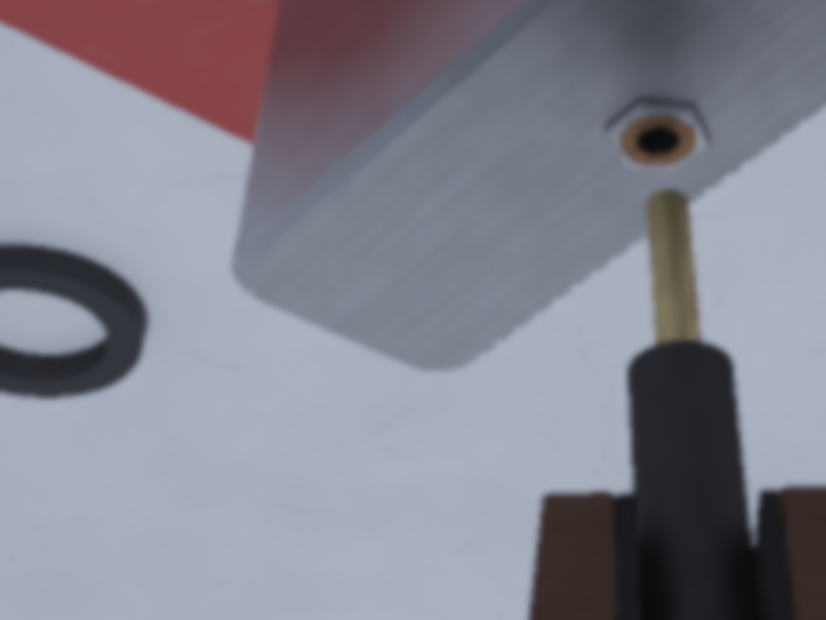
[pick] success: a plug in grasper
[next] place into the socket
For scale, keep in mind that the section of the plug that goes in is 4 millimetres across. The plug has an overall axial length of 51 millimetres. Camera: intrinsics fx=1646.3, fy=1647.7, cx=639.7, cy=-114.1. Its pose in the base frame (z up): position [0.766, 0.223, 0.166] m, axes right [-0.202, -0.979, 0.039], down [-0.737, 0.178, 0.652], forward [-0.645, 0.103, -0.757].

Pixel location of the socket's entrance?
(658, 141)
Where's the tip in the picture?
(667, 198)
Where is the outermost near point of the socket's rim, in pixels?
(657, 126)
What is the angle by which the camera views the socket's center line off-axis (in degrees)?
50 degrees
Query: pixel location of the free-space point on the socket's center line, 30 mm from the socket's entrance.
(675, 424)
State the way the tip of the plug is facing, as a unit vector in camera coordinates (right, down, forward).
[-0.05, -0.65, 0.76]
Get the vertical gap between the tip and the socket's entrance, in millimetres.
7.5 mm
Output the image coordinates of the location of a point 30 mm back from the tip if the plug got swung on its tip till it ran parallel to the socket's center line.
(687, 505)
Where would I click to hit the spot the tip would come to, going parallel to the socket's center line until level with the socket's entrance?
(663, 135)
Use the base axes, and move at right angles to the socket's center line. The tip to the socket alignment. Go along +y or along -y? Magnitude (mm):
+y, 0.6 mm
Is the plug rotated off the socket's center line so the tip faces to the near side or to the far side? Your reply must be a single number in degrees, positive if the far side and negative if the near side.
0
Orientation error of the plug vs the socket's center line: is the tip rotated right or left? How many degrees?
Left, 1 degree
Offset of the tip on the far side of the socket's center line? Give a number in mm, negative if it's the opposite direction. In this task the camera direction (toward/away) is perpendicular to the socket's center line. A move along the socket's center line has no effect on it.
-0.8
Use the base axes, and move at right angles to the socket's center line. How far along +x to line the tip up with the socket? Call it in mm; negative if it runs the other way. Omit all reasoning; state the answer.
-0.7
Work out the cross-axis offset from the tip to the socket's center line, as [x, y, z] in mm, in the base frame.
[-0.7, 0.6, 0.0]
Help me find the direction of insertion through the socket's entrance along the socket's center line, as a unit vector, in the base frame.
[0.00, 0.00, -1.00]
